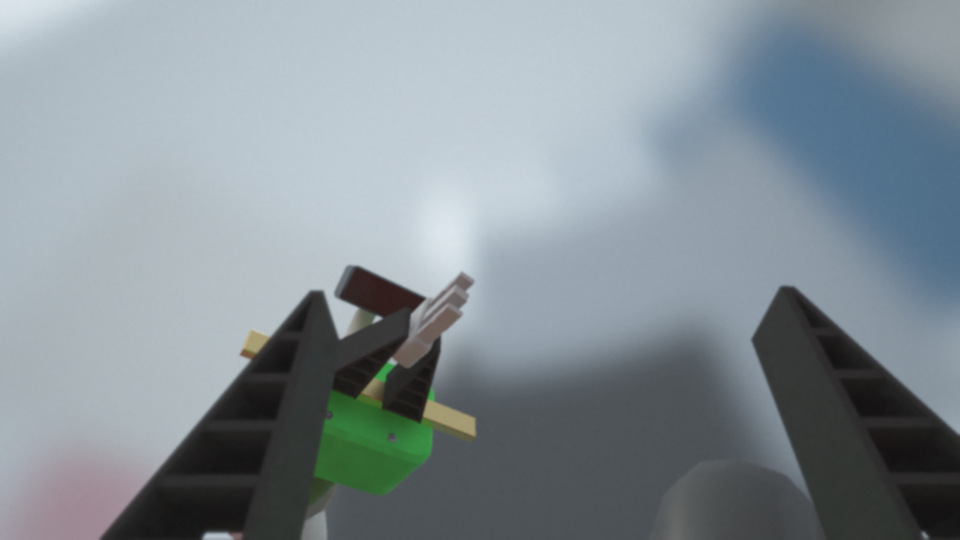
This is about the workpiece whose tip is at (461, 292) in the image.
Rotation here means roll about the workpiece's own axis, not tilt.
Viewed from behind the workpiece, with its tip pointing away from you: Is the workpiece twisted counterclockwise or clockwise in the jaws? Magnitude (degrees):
counterclockwise, 12°

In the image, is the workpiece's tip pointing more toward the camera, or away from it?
toward

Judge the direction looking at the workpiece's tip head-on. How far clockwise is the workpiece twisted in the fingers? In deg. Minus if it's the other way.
12
